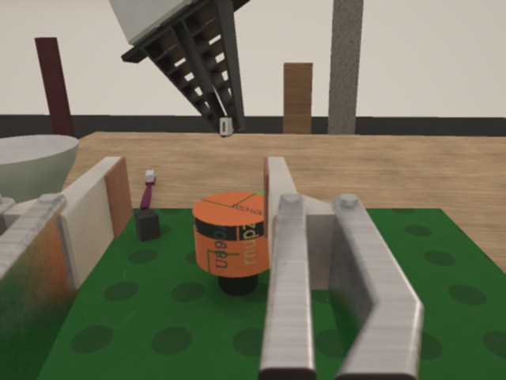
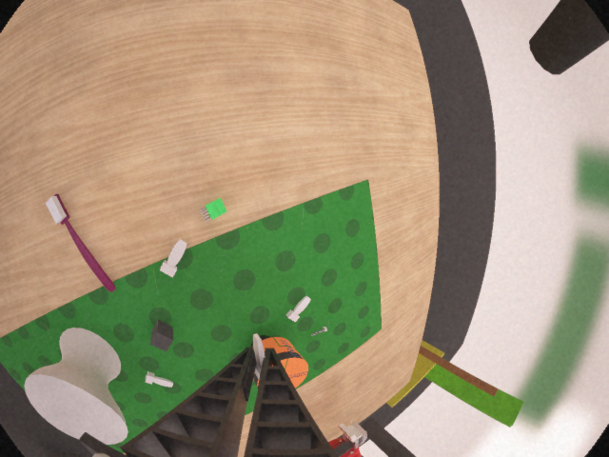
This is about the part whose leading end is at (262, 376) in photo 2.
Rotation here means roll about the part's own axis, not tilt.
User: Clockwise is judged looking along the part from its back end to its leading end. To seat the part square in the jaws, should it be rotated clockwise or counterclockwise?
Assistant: clockwise

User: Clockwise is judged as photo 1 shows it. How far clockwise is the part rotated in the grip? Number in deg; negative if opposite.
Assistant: 28

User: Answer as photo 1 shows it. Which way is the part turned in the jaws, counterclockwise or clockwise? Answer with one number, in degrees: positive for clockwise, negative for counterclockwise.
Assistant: 28
